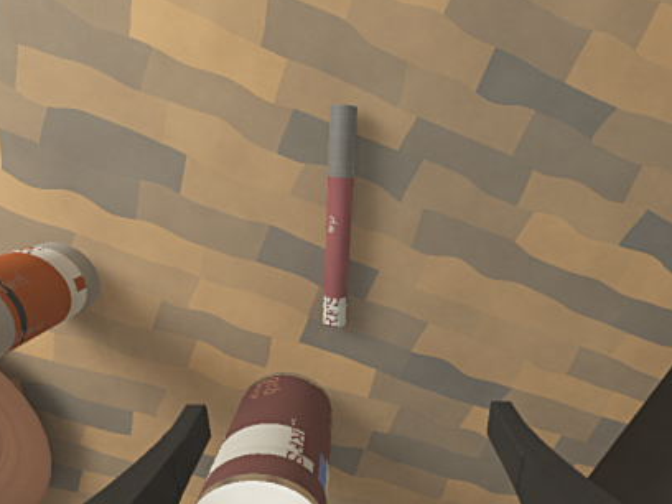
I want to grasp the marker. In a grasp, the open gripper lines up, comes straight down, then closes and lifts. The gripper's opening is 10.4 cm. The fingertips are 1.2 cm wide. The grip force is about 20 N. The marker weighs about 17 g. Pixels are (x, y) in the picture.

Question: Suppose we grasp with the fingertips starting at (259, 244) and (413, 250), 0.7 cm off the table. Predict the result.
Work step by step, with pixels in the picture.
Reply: Way in: clear.
The fingers overlap it by 0.9 cm from their tips.
Width at the pads: 1.5 cm
Once gripped, the pads press on it head-on.
Weight: about 17 g
Center of mass: (338, 224), 1.6 cm horizontally from the middle of where it's gripped
The pads can hold that.
Answer: It's held firmly, and lifts cleanly.
